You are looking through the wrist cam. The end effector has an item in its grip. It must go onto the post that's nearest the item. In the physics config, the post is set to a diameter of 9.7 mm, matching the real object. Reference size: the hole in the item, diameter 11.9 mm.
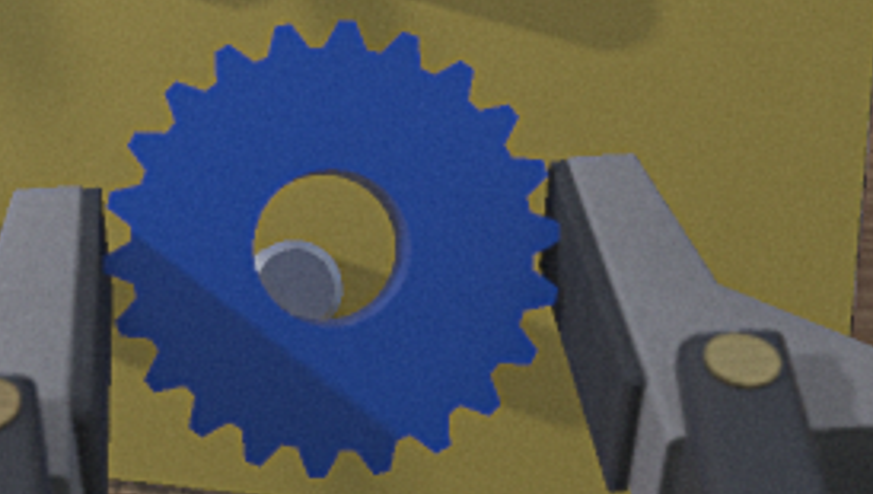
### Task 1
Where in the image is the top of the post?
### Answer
(295, 288)
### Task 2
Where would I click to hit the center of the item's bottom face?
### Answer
(323, 247)
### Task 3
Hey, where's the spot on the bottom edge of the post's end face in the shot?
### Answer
(295, 327)
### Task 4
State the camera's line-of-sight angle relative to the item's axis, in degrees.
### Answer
4 deg
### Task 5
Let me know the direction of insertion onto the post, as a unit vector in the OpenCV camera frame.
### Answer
[-0.02, 0.06, 1.00]
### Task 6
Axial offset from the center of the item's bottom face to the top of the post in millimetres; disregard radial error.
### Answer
Hard to tell from nearly end-on: about 19 to 36 mm. A side view would help.
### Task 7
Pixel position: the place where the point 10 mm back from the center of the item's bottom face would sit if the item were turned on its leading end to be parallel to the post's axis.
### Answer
(333, 245)
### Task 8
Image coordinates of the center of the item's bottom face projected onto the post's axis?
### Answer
(316, 293)
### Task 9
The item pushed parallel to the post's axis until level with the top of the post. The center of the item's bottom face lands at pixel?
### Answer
(300, 250)
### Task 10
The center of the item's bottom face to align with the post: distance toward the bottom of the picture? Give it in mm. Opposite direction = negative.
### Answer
3.8
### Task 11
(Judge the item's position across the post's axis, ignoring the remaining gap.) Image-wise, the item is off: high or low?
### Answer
High
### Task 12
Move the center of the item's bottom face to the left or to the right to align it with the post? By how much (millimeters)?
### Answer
left, 0.6 mm
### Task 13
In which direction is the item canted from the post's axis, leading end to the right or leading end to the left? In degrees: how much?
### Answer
right, 1 deg
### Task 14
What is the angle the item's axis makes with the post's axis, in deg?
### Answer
1 deg
